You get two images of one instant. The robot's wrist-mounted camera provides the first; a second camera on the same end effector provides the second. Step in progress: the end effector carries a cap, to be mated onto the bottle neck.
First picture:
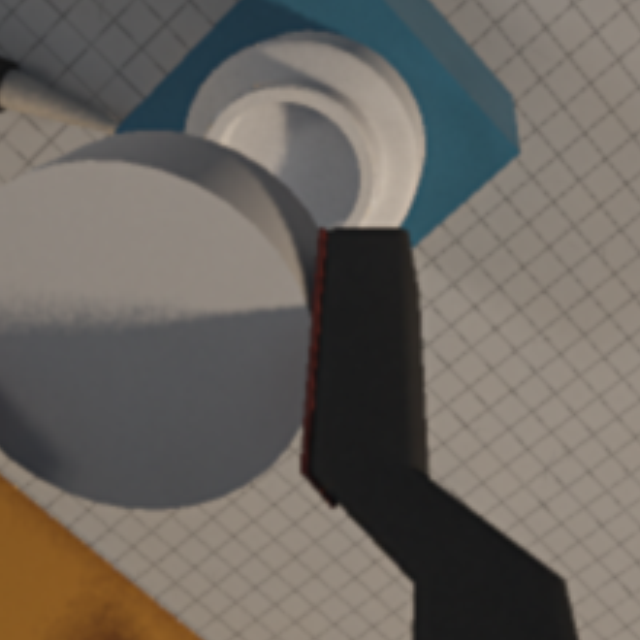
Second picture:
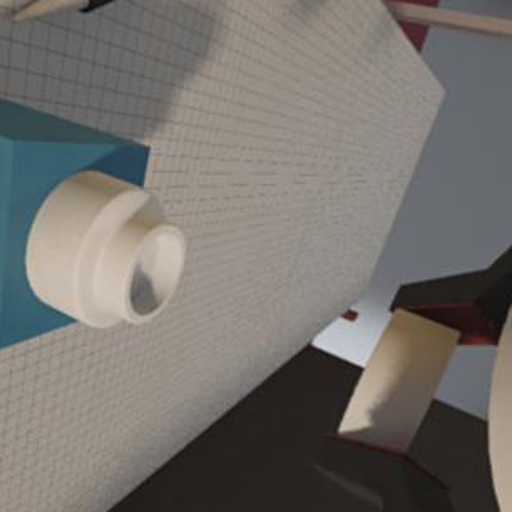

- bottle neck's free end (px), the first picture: (287, 175)
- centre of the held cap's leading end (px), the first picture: (176, 294)
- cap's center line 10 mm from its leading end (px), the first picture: (146, 327)
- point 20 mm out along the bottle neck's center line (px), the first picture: (262, 202)
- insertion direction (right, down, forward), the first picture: [0.00, -0.37, 0.93]
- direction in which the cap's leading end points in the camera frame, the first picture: [0.00, -0.37, 0.93]
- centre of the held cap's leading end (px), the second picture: (367, 375)
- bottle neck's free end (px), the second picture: (157, 275)
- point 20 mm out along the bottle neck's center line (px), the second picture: (211, 299)
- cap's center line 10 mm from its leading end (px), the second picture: (405, 391)
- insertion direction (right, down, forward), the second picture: [-0.84, -0.40, 0.37]
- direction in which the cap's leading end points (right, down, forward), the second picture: [-0.84, -0.40, 0.37]
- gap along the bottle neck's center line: 69.2 mm
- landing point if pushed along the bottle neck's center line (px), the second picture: (156, 281)
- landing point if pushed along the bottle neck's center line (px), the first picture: (294, 165)
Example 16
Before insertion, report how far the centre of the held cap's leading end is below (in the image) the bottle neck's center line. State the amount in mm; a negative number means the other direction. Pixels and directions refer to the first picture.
-1.9
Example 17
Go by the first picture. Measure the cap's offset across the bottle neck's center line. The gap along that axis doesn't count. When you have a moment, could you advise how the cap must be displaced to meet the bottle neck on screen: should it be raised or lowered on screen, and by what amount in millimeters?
Lowered, 1.9 mm
